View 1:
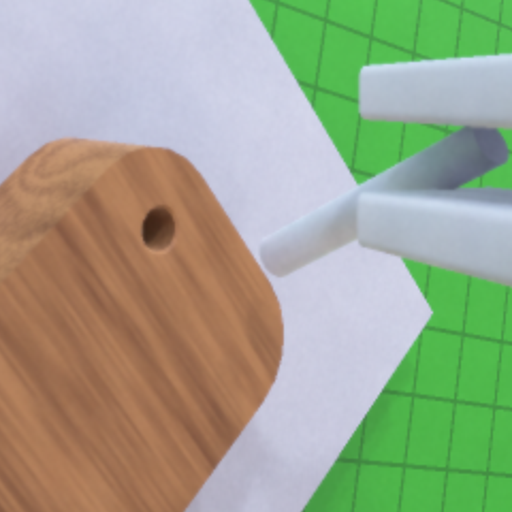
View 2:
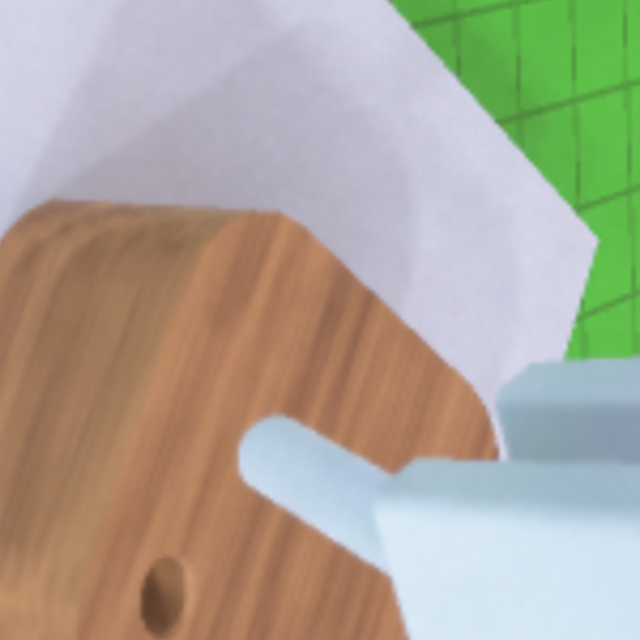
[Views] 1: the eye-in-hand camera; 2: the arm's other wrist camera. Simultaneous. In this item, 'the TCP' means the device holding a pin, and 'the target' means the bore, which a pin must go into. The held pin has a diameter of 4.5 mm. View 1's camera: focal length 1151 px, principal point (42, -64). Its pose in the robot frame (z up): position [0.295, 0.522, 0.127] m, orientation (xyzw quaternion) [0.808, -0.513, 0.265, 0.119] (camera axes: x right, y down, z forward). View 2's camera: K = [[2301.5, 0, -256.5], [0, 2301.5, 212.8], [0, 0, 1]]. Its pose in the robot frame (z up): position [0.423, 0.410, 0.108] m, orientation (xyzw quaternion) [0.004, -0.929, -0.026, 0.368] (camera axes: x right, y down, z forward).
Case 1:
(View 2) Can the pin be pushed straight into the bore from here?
No. Tilt the pin's rear end 14 degrees toward the top of the picture and 25 degrees further from the camera, pivoting on its tip. Move the pin 9 mm toward the bottom of the picture and 3 mm further from the camera. Then guide it straight in.

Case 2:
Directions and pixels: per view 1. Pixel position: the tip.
(275, 256)

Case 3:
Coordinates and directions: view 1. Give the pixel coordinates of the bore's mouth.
(160, 229)

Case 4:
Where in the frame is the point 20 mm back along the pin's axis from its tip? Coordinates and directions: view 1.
(409, 184)

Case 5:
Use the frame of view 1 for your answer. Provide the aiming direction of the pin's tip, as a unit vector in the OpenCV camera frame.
[-0.52, 0.54, 0.66]

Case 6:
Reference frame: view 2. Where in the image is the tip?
(273, 453)

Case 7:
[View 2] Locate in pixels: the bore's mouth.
(167, 596)

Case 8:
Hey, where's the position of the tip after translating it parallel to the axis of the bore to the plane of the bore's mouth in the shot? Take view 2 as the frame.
(159, 436)

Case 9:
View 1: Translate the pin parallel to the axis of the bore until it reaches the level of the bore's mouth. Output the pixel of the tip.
(225, 246)

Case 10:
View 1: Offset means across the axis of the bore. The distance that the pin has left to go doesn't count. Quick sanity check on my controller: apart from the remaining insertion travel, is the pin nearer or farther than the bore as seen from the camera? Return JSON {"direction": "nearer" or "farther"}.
{"direction": "farther"}

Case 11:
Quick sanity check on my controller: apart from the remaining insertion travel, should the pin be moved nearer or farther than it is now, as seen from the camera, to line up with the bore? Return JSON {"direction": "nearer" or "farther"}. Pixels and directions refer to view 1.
{"direction": "nearer"}

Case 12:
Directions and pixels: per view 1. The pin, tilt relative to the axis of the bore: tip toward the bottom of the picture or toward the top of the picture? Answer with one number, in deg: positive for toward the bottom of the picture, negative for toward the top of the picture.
28

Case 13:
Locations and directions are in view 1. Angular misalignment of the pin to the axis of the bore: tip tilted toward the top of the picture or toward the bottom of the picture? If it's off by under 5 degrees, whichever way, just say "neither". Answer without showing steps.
down
